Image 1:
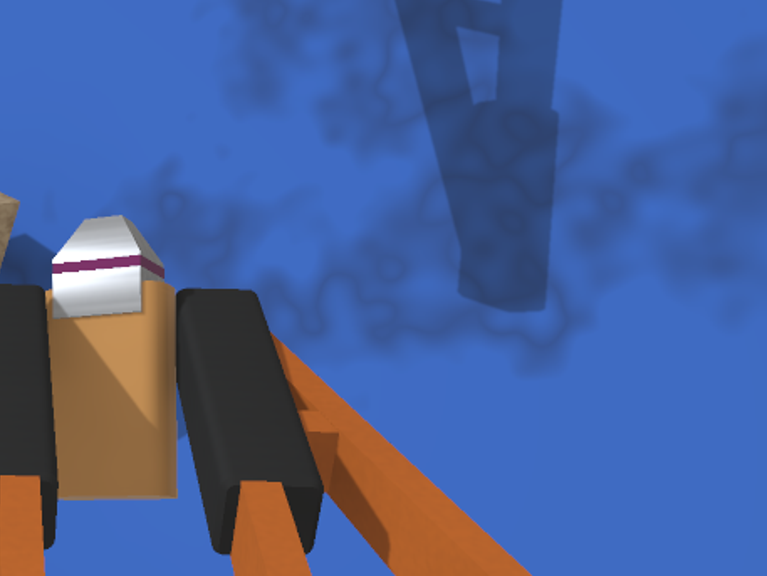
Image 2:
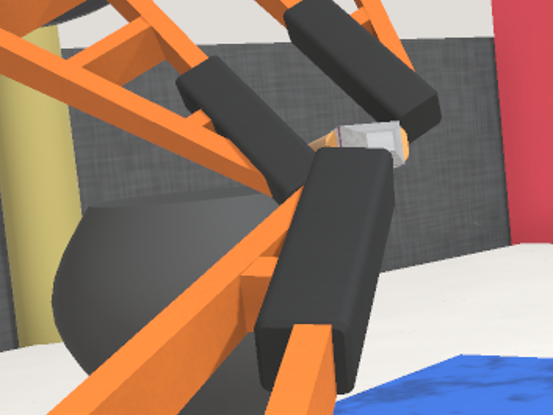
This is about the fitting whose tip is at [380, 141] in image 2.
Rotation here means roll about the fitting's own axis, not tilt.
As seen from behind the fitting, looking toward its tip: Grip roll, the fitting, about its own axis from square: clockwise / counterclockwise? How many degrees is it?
28° counterclockwise
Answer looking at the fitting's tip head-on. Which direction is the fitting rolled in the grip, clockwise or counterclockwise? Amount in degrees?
28° clockwise
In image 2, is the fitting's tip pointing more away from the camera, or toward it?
Toward
